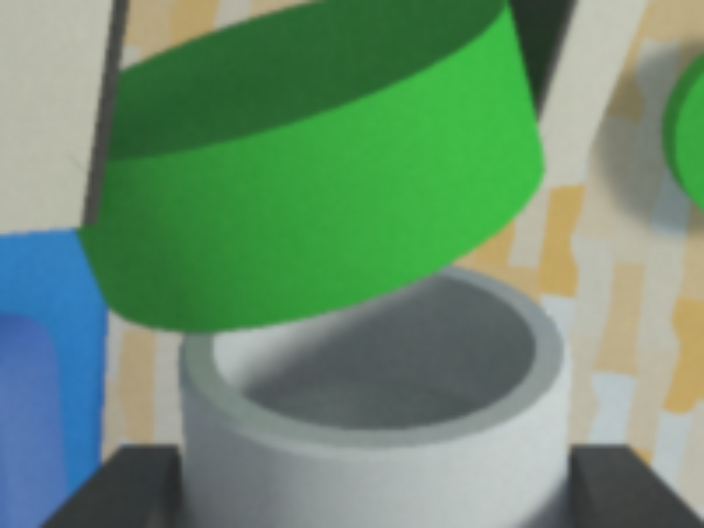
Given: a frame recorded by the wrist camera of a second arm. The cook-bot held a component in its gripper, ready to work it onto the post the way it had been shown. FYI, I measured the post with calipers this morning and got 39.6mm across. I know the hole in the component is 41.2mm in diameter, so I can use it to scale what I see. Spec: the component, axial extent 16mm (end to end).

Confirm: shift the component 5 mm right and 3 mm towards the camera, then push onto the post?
Not yet. Tilt the component's back end 16 deg right and 2 deg towards the camera, pivoting on its leading end. Then make that move, and push it straight on.
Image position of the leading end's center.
(321, 215)
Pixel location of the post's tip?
(374, 339)
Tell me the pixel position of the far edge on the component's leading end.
(326, 142)
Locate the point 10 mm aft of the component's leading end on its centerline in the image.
(291, 122)
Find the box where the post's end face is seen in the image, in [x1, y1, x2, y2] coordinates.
[185, 256, 564, 447]
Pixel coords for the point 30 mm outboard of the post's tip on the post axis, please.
(374, 52)
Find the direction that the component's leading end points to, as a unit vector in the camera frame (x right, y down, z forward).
[0.27, 0.89, 0.37]
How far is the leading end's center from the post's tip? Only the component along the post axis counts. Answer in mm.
13 mm
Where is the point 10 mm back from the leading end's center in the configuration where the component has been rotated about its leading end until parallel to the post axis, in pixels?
(319, 120)
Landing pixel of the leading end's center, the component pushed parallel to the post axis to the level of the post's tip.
(323, 325)
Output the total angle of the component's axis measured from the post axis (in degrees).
16
